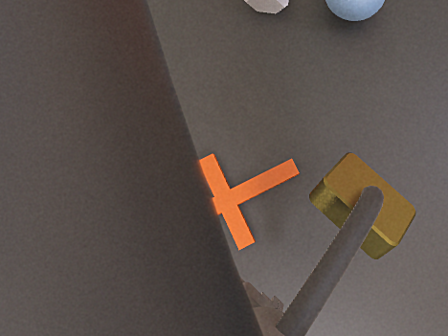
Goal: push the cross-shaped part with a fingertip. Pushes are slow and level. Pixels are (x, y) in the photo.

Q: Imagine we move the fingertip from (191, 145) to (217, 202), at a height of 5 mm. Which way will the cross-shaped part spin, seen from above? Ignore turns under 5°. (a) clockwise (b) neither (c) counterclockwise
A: c
